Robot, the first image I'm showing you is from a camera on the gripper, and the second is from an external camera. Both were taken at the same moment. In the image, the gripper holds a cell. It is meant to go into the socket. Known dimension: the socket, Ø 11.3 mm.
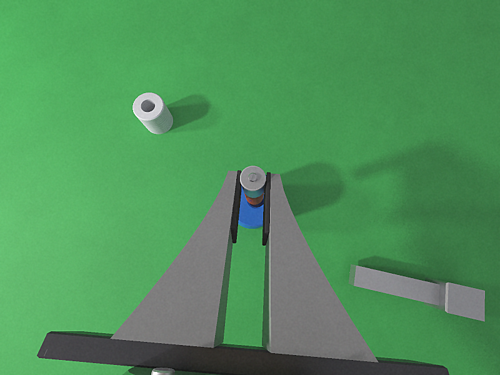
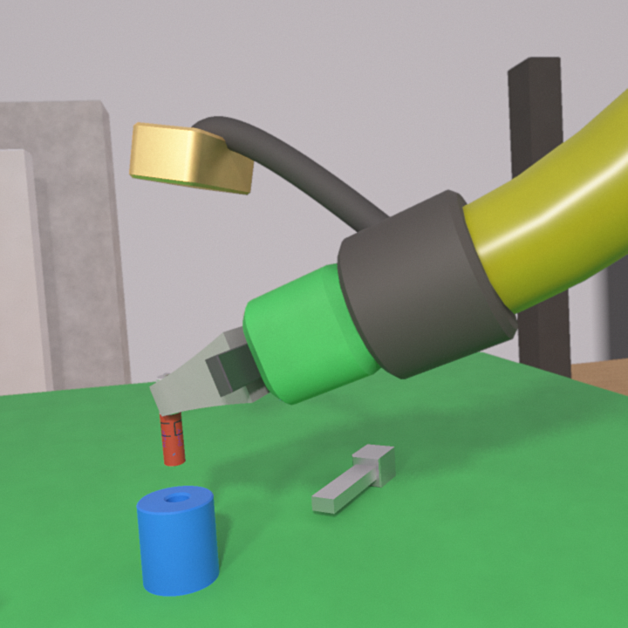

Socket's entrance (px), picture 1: (256, 198)
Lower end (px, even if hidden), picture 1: (254, 196)
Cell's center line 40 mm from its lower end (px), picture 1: (253, 180)
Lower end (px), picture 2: (175, 462)
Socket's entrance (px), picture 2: (177, 497)
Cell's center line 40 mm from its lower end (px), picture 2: (167, 384)
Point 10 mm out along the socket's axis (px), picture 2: (175, 477)
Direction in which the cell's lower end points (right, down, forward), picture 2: [0.06, 0.99, 0.14]
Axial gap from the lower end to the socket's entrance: 18.5 mm
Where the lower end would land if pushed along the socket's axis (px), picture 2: (177, 499)
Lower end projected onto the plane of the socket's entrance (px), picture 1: (253, 201)
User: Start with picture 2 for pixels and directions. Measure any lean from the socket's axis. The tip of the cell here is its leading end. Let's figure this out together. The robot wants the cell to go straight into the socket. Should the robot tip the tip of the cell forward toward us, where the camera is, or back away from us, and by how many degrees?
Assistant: Forward toward us, 4 degrees.
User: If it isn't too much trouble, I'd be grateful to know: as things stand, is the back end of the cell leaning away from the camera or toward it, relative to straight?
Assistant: Toward
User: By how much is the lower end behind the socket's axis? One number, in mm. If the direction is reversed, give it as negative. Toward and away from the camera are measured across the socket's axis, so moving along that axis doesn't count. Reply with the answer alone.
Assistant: -2.8
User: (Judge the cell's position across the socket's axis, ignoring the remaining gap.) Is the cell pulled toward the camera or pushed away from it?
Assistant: pulled
